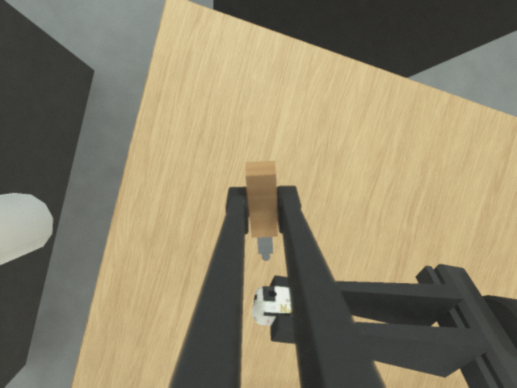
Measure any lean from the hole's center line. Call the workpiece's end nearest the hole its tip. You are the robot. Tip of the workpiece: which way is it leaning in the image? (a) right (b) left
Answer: a

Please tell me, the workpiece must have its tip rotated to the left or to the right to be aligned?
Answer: To the left.

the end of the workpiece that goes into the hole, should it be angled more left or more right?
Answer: left

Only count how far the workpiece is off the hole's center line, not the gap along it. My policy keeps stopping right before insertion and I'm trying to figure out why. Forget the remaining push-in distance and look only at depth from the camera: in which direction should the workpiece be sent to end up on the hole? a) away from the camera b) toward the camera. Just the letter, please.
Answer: b

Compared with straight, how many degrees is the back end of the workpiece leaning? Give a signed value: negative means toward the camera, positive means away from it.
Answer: -2°

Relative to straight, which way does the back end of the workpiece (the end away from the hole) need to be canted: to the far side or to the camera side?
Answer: Far side

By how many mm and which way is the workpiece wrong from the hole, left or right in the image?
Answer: 8.1 mm left
